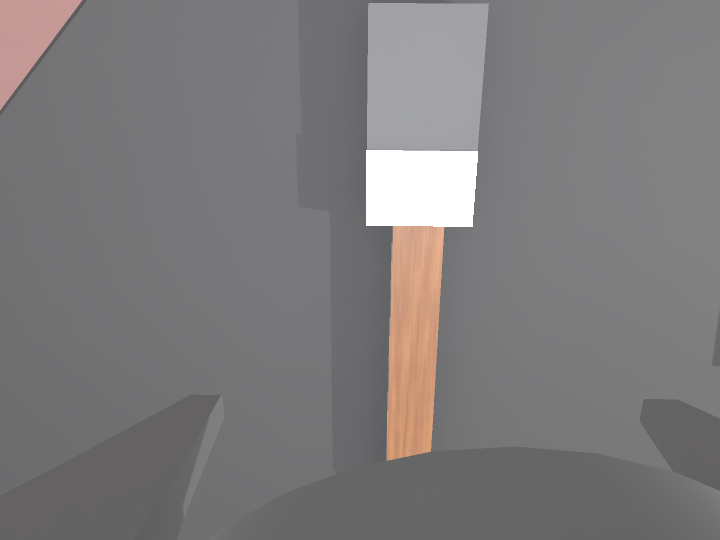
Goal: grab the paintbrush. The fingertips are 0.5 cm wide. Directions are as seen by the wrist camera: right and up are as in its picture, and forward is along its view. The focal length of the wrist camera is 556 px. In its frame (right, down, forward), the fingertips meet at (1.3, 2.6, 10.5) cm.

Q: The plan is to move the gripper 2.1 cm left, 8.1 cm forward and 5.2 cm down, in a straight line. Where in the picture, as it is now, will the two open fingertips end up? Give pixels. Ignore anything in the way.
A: (220, 500) and (456, 503)

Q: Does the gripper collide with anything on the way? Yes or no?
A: No

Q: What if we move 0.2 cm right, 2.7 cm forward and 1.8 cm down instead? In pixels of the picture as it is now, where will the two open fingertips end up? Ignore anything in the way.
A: (260, 453) and (593, 457)

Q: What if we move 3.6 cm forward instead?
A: (256, 371) and (569, 373)

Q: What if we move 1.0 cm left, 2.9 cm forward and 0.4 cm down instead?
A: (211, 393) and (539, 396)

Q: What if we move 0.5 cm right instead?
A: (249, 405) and (668, 409)

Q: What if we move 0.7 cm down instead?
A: (223, 443) and (641, 448)

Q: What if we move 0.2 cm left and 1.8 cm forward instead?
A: (232, 385) and (590, 388)
